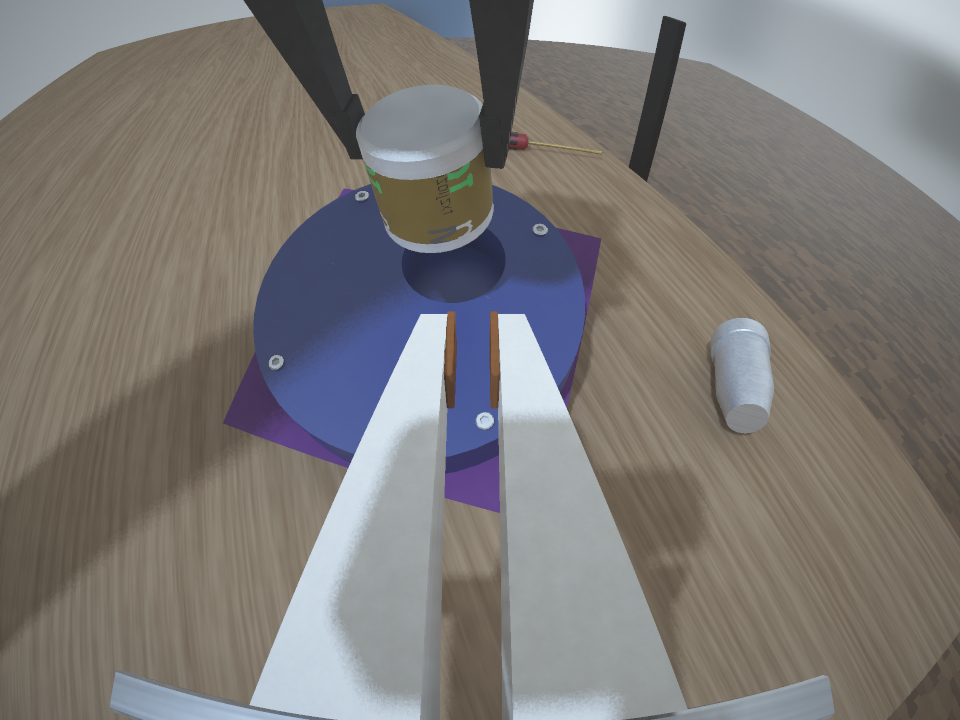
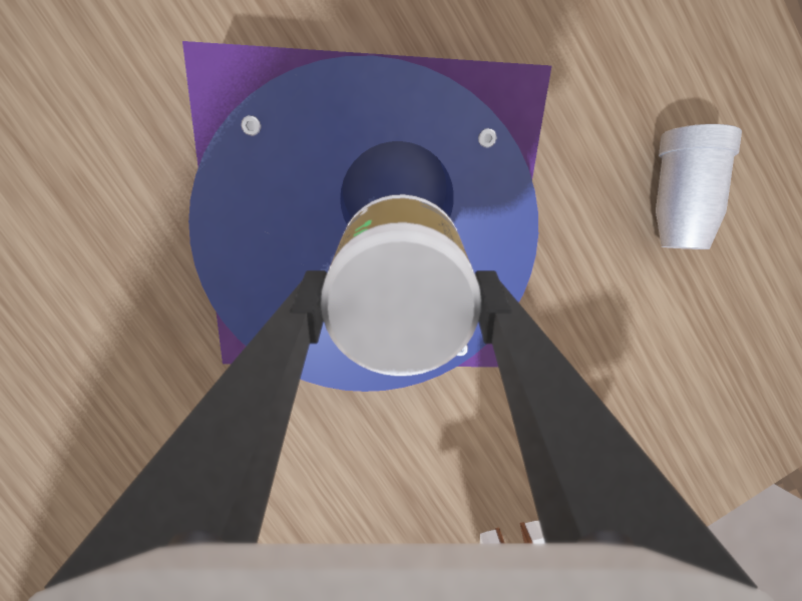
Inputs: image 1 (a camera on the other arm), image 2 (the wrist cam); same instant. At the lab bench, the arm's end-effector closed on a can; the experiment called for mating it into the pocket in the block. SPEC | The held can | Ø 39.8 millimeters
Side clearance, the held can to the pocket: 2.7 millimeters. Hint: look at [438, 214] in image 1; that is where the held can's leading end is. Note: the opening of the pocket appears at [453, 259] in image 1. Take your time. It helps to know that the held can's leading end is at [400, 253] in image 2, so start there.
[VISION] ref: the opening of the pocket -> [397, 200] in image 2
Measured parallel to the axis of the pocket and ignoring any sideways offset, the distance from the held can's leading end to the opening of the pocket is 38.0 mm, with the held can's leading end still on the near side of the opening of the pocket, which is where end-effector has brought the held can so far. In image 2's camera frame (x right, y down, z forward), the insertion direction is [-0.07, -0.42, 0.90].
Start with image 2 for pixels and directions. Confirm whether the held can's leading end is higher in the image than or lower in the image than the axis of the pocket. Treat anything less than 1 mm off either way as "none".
lower
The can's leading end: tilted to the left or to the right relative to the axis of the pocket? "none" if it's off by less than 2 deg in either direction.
right
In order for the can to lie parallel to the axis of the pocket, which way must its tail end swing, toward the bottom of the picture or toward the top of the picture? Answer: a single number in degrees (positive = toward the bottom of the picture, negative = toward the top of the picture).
1
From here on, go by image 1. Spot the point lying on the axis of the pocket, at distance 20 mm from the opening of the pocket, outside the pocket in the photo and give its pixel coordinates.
[450, 229]
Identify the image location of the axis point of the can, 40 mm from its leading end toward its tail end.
[421, 126]
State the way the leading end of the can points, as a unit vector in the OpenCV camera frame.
[0.07, 0.46, 0.89]
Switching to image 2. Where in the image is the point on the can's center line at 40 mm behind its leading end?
[400, 304]
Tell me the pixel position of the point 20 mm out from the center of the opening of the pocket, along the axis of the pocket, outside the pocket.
[400, 213]
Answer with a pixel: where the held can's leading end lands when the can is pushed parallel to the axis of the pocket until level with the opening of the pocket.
[394, 222]
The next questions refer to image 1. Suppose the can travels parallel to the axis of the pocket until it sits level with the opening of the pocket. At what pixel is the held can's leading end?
[445, 274]
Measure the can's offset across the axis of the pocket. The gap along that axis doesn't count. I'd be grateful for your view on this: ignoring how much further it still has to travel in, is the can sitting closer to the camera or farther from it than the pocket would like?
closer
